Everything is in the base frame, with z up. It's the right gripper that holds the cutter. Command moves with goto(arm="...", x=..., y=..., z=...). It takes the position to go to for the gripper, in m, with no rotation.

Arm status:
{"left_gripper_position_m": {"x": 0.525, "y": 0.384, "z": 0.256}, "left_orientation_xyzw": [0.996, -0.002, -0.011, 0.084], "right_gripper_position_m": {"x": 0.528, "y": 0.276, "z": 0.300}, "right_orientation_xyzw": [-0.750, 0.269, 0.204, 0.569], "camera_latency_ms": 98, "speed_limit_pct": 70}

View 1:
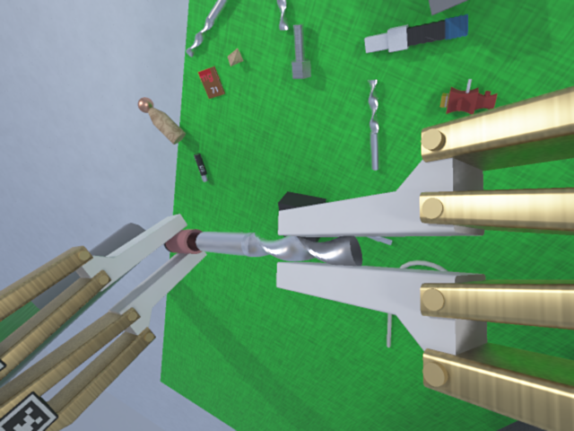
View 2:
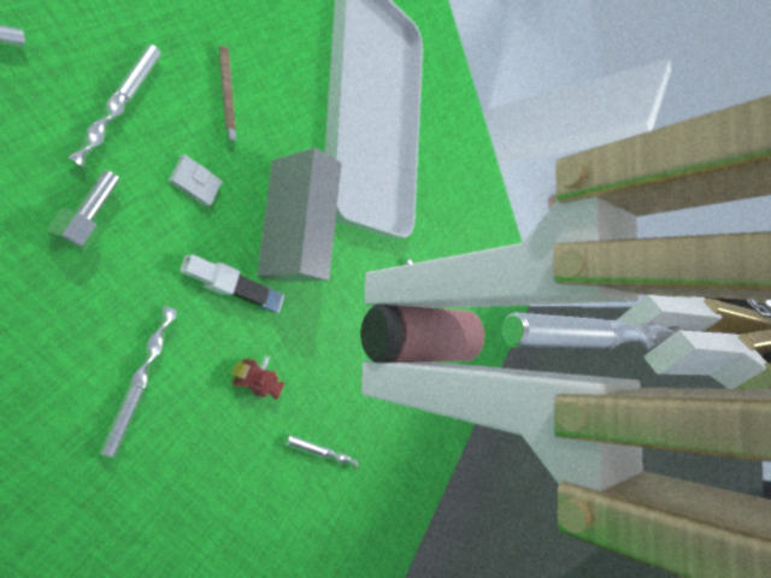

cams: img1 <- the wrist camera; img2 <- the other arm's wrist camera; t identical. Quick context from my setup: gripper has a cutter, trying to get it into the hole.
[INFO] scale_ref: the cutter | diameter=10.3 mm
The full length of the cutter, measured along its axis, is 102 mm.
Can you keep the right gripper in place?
goto(arm="right", x=0.528, y=0.276, z=0.300)
